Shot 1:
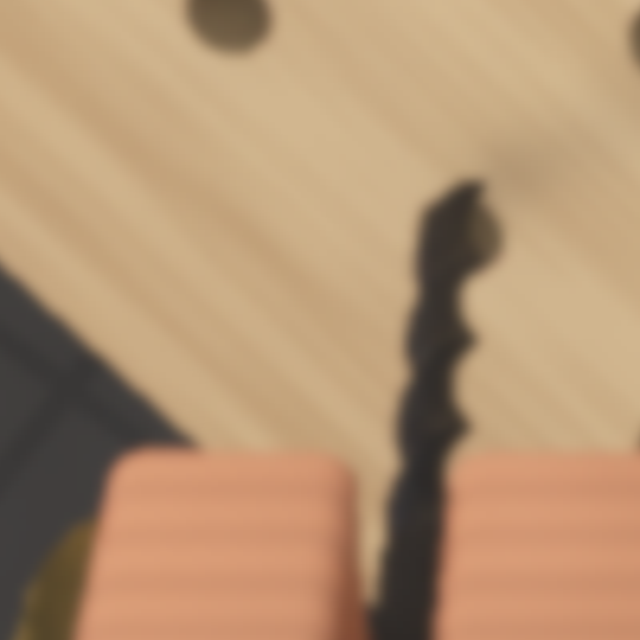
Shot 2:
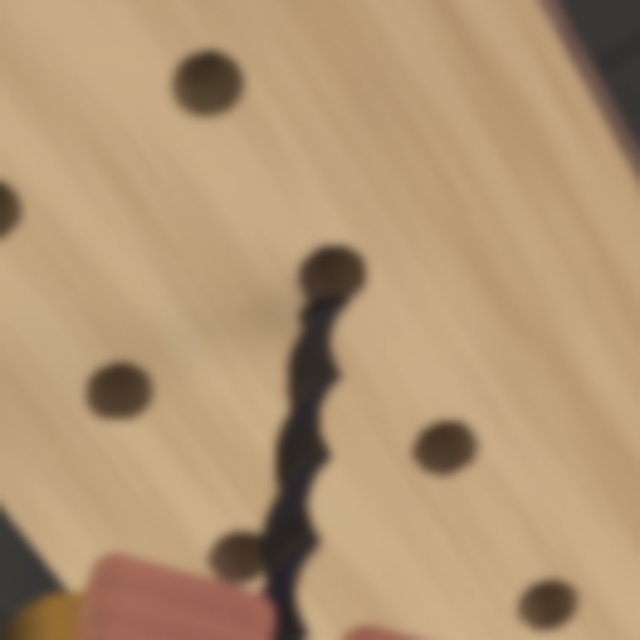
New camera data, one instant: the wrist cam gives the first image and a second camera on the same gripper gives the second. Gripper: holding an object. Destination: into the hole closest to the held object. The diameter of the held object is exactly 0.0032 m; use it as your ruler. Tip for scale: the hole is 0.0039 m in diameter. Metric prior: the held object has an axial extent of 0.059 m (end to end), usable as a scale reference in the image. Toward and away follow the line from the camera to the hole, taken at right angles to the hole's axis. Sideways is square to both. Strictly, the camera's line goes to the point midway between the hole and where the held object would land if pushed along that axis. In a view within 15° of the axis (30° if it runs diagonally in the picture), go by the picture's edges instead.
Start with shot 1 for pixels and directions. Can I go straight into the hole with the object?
Not yet. Swing the object's rear end 9° left and 8° farther from the camera, pivoting on its leading end. Shift the object 0.9 mm right and 1.6 mm farther from the camera. Then push it straight in.
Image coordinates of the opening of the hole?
(459, 236)
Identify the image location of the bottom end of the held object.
(455, 201)
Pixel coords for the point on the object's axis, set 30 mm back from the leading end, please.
(424, 522)
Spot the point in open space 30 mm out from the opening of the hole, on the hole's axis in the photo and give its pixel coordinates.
(265, 581)
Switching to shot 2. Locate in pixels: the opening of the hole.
(332, 275)
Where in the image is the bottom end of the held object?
(323, 308)
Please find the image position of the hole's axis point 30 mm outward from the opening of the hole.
(421, 601)
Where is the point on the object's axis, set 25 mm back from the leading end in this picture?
(287, 568)
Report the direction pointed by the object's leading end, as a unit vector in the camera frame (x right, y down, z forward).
[0.04, -0.65, 0.76]
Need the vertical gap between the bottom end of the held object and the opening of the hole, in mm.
0.4 mm
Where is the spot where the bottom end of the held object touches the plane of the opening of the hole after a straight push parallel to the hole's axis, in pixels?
(322, 304)
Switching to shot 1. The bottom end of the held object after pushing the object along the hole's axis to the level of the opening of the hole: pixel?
(458, 197)
